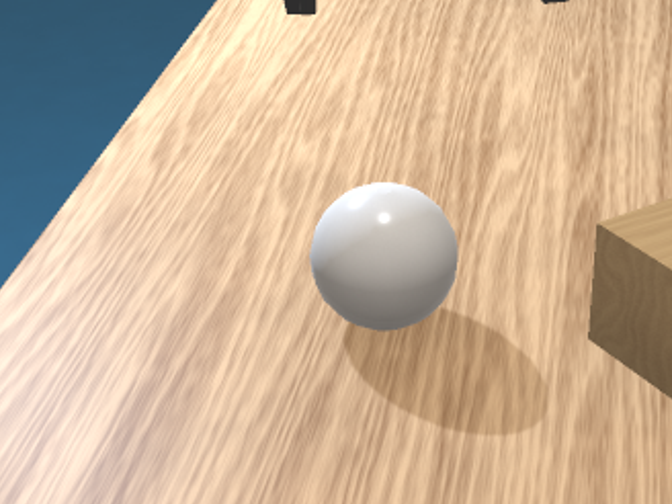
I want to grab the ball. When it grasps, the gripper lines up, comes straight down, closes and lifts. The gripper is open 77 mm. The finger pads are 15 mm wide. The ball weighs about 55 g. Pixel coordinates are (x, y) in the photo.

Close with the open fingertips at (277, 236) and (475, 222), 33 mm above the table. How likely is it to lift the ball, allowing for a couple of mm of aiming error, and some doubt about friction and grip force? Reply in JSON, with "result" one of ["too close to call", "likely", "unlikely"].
{"result": "likely"}
